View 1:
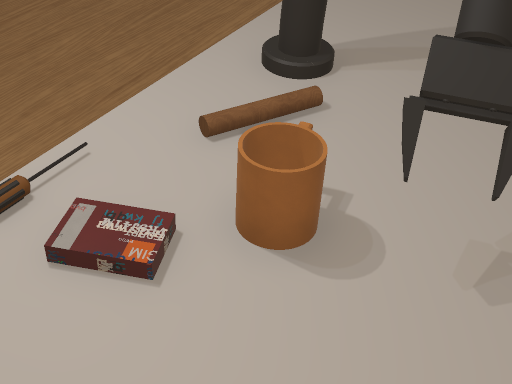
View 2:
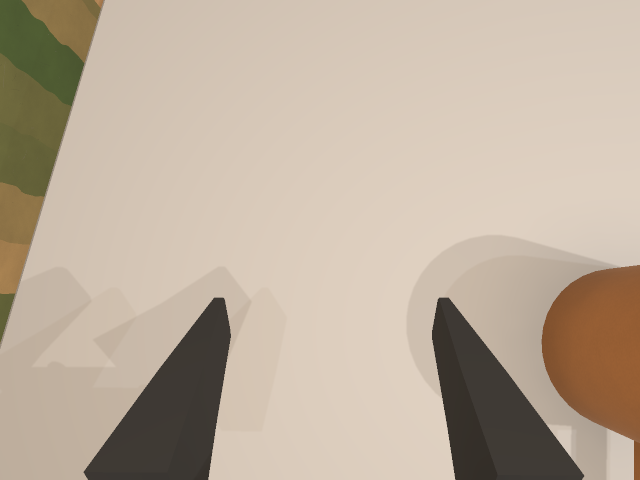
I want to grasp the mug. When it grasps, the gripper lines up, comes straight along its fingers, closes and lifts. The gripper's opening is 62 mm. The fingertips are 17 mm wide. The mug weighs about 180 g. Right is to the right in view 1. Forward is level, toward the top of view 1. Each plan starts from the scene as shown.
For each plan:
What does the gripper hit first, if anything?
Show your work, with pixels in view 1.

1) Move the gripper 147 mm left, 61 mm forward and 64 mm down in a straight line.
Path of the gripper's tip: [449, 190] to [247, 199]
Height above the table: 84 mm to 20 mm
After 61 mm, a finger hits the mug at [327, 153].
Answer: The mug

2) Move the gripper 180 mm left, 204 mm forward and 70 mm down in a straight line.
Path of the gripper's tip: [449, 190] to [217, 117]
Height above the table: 84 mm to 14 mm
After 84 mm, a finger hits the mug at [322, 151].
Answer: The mug

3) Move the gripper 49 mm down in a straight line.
Path of the gripper's tip: [449, 190] to [435, 239]
Height above the table: 84 mm to 35 mm
Nothing is in the way.
Answer: Nothing

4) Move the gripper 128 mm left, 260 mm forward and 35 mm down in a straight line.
Path of the gripper's tip: [449, 190] to [268, 64]
Height above the table: 84 mm to 49 mm
Nothing is in the way.
Answer: Nothing

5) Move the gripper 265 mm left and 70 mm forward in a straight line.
Path of the gripper's tip: [449, 190] to [106, 125]
Height above the table: 84 mm to 84 mm
After 64 mm, a finger hits the mug at [320, 162].
Answer: The mug
